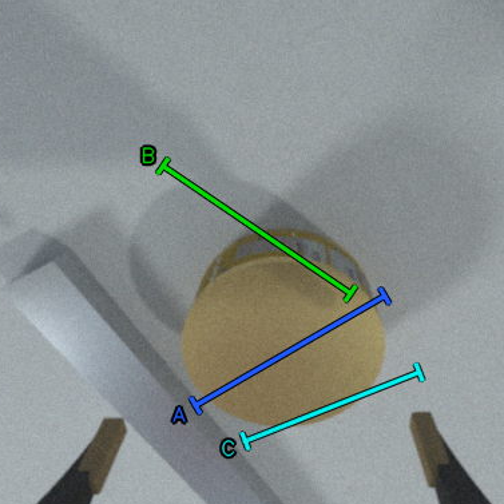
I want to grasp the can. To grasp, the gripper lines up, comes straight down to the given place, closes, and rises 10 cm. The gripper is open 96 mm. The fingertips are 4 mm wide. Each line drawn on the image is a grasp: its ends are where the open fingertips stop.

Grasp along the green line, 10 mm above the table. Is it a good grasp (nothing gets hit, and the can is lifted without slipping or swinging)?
No
